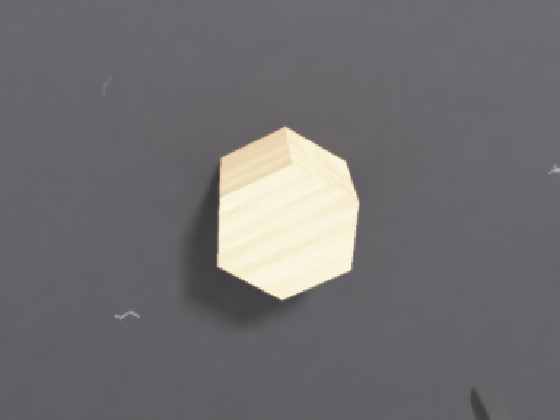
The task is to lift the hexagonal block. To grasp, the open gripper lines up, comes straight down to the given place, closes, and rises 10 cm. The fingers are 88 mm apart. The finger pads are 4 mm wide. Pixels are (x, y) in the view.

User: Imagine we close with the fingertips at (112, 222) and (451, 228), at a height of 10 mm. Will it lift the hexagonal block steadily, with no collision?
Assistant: Yes
